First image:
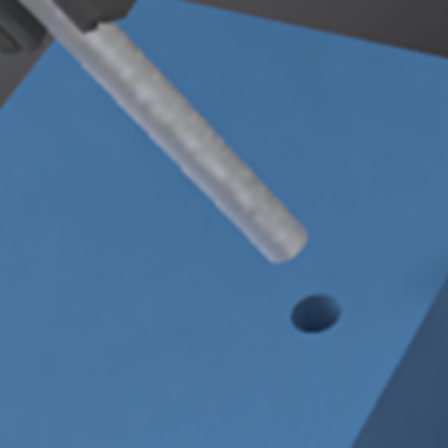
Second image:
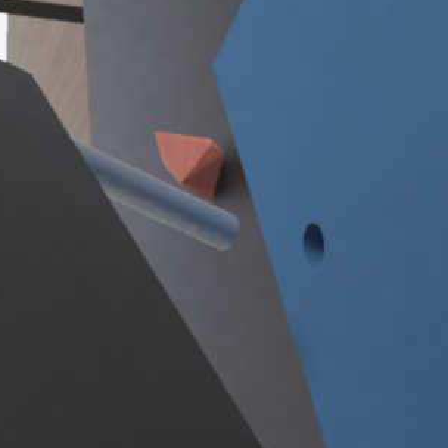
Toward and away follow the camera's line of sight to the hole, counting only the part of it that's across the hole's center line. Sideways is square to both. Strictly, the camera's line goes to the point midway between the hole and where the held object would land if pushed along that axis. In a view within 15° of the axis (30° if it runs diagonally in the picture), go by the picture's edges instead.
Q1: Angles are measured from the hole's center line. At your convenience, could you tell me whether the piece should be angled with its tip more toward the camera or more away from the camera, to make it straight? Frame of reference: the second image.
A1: Toward

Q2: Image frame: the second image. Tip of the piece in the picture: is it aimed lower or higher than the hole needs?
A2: lower

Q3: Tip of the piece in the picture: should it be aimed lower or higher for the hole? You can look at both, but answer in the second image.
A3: higher

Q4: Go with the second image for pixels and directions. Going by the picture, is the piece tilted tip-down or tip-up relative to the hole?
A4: tip-down
